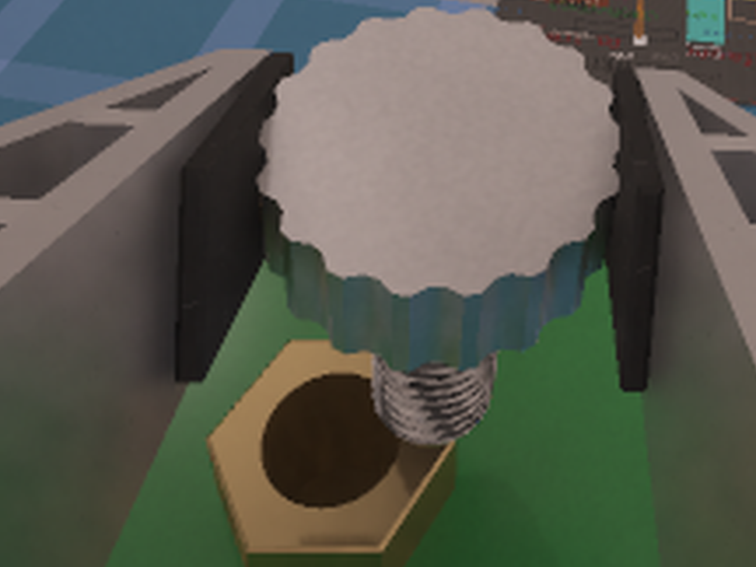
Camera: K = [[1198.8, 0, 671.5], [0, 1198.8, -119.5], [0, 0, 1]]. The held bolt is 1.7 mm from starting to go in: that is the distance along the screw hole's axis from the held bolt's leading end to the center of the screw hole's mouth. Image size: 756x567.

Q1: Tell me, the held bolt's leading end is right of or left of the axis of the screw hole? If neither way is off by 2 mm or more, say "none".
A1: Right

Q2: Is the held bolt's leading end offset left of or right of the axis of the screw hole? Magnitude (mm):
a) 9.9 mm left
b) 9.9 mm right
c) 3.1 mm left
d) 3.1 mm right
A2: b

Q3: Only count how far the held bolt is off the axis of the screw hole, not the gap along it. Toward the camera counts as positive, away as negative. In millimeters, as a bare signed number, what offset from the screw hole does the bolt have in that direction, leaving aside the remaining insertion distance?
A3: -2.3

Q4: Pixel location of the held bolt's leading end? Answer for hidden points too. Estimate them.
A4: (434, 390)

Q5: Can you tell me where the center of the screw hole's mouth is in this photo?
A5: (332, 437)

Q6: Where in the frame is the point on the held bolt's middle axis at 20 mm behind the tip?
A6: (439, 277)

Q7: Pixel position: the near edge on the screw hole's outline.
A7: (333, 507)

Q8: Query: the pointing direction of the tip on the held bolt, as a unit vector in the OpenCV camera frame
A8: [-0.15, 0.77, 0.62]

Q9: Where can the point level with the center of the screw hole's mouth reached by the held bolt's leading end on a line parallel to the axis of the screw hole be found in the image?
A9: (434, 399)
